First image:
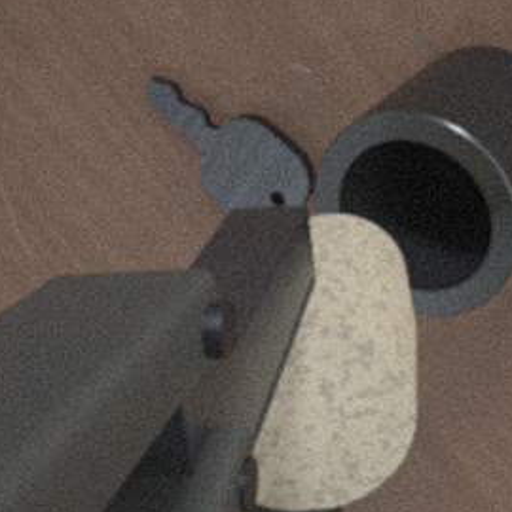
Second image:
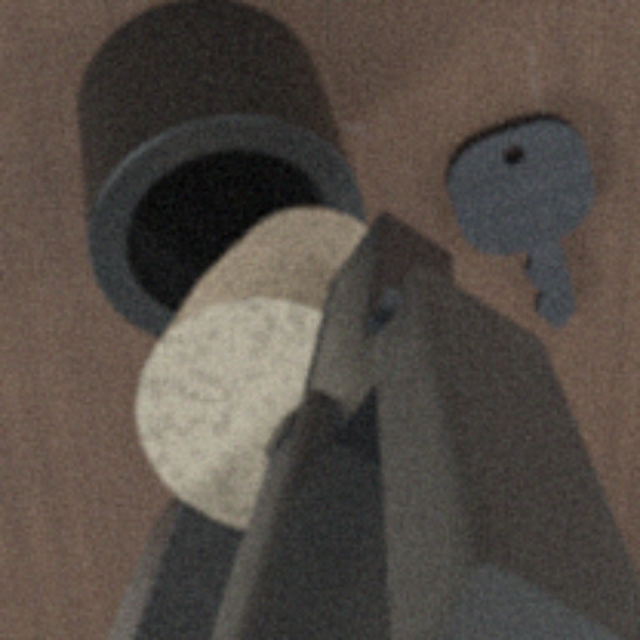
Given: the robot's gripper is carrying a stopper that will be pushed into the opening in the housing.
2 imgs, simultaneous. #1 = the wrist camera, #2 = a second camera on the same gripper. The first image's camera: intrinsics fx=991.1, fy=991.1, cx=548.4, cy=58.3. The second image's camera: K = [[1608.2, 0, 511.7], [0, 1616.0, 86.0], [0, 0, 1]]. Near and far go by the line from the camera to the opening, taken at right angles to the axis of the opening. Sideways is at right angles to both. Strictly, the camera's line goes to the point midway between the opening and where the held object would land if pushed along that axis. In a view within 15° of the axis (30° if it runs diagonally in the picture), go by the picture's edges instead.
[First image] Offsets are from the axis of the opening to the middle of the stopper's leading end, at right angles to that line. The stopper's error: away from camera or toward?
Away from the camera.
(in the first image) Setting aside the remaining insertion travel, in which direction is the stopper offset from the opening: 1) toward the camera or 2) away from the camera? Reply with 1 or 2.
2
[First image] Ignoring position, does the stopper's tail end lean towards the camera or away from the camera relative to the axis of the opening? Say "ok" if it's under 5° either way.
Towards
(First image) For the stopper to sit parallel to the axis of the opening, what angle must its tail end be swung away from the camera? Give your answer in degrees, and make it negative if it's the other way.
15
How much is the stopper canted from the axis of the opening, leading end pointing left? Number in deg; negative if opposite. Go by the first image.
15
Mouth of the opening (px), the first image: [413, 217]
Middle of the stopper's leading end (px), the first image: [336, 277]
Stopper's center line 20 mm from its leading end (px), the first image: [318, 347]
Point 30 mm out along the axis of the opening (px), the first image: [326, 311]
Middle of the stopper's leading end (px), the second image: [314, 286]
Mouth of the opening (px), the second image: [230, 238]
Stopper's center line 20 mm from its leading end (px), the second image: [289, 355]
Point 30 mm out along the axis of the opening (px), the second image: [259, 373]
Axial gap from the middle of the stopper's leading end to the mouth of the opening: 13 mm
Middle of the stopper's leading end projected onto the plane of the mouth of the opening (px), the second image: [298, 232]
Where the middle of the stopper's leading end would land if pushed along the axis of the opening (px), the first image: [373, 239]
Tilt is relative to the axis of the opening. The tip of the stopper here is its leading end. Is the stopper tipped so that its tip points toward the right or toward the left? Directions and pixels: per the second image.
Its tip points toward the right.
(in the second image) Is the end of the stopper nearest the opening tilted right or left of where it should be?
right
